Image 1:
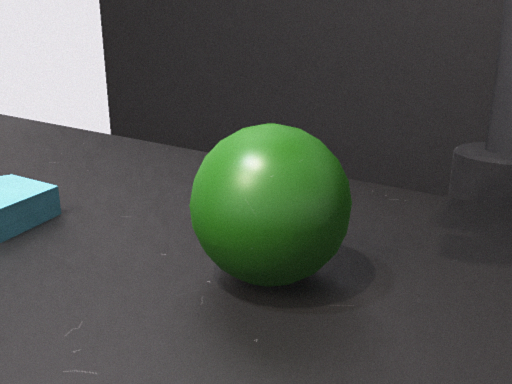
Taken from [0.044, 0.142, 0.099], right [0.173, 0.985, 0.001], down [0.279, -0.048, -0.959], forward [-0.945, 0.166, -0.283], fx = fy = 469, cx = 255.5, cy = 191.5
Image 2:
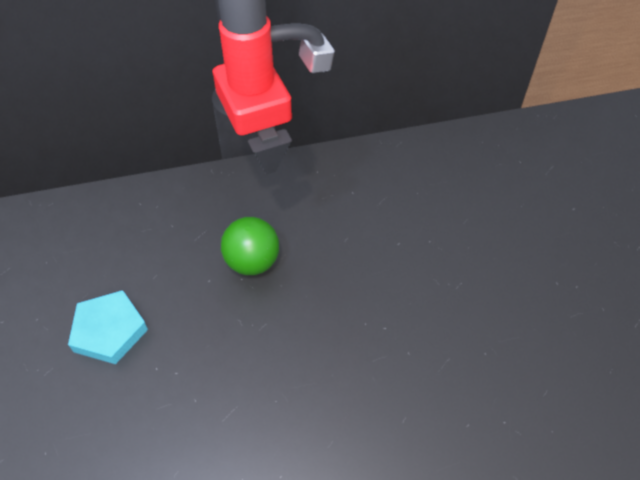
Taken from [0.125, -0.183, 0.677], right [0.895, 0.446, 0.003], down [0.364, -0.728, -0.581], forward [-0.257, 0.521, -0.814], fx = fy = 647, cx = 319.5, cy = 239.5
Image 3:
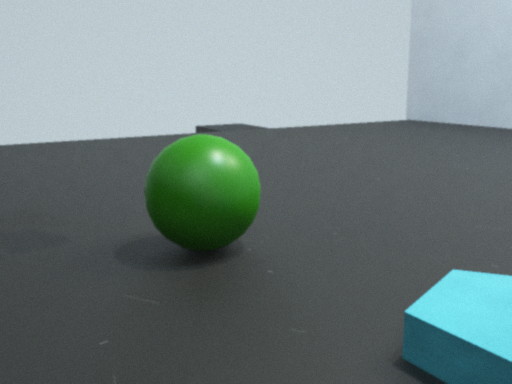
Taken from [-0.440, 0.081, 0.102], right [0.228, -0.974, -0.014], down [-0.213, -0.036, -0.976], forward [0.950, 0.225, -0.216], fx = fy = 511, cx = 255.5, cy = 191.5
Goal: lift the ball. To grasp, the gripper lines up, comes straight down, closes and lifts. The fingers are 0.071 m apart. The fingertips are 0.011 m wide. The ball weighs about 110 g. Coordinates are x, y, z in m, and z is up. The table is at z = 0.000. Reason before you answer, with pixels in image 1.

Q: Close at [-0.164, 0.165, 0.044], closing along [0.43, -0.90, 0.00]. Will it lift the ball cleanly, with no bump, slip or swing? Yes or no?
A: Open fingertips: [154, 191] and [287, 168]
Their height above the table: 0.044 m
Way in: a finger hits the ball at [294, 152].
Answer: No
